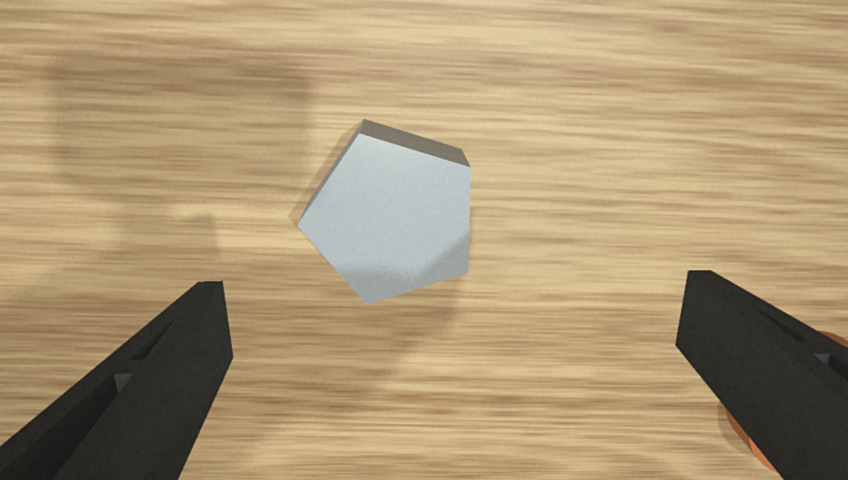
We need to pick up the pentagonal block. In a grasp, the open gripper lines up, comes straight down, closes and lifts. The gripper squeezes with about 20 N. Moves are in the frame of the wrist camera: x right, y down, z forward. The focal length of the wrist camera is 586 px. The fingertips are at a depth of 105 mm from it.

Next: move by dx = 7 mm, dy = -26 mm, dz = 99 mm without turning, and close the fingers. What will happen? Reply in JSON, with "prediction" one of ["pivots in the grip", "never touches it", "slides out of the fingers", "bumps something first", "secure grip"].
{"prediction": "bumps something first"}

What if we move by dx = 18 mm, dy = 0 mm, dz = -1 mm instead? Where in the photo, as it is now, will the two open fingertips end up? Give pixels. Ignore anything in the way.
(328, 321) and (784, 309)

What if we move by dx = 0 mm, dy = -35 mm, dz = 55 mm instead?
(296, 163) and (593, 158)
